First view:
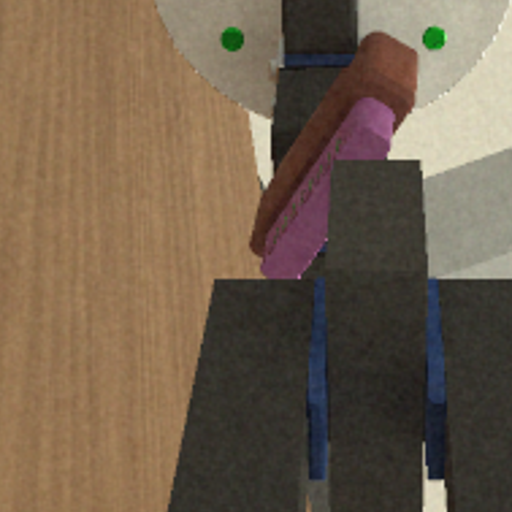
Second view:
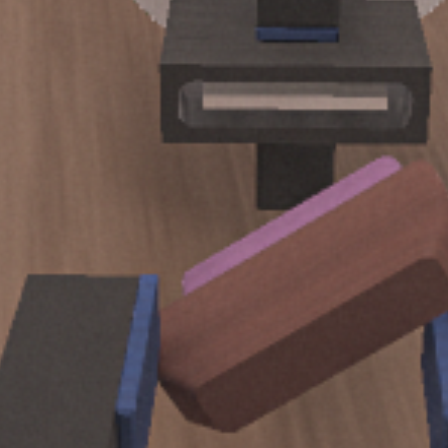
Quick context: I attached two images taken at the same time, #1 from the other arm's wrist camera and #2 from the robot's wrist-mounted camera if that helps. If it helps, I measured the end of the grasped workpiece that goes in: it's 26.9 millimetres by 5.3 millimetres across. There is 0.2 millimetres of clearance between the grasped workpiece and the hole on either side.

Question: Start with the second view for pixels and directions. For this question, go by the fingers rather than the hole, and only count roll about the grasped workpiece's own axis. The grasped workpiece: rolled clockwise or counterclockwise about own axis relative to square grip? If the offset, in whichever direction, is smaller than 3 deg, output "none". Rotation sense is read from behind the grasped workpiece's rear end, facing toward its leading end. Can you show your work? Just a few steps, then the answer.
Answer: Across its leading end, its midline runs from [188, 295] to [403, 169]
Square in the fingers, that would run from [169, 236] to [417, 229]
So it's rolled about 31° counterclockwise
=> counterclockwise

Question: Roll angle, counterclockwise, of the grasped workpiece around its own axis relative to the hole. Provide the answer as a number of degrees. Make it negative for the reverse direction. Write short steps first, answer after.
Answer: Across its leading end, its midline runs from [188, 295] to [403, 169]
Matched to the hole, that would run from [169, 237] to [417, 229]
So it's rolled about 31° counterclockwise
=> +31

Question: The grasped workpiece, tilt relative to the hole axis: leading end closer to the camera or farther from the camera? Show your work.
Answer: If it were straight, the grasped workpiece would be seen about 28° from end-on
It's seen about 25° from end-on
Its rear end leans 28 - 25 = 3° closer to the camera, so its leading end points farther from the camera
=> farther

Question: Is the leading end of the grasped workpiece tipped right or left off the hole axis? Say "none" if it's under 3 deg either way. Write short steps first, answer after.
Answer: Leading end at [294, 233]
20 mm back along its center line: [318, 318]
If it were straight, that would be at [297, 329]
The difference has a component of 21.0 px right
At about 10.39 px/mm, that's 21.0 / 10.39 = 2.0 mm
Its rear end leans asin(2.0 / 20) = 6° that way, so its leading end points left
=> left

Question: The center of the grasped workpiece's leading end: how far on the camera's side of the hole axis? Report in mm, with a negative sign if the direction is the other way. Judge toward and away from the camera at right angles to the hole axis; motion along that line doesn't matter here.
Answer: -6.7

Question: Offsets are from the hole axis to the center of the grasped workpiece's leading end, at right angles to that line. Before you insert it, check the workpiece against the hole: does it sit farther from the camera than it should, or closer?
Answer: Farther
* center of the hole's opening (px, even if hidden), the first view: [376, 284]
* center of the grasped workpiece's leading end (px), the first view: [323, 210]
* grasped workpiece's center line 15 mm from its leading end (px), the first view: [333, 150]
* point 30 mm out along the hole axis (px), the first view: [376, 171]
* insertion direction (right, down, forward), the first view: [0.00, 0.49, -0.87]
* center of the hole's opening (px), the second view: [295, 105]
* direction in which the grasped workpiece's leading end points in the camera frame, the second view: [-0.11, -0.43, 0.90]
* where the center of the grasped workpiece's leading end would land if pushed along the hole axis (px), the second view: [292, 158]
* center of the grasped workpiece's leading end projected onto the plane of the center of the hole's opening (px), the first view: [317, 285]
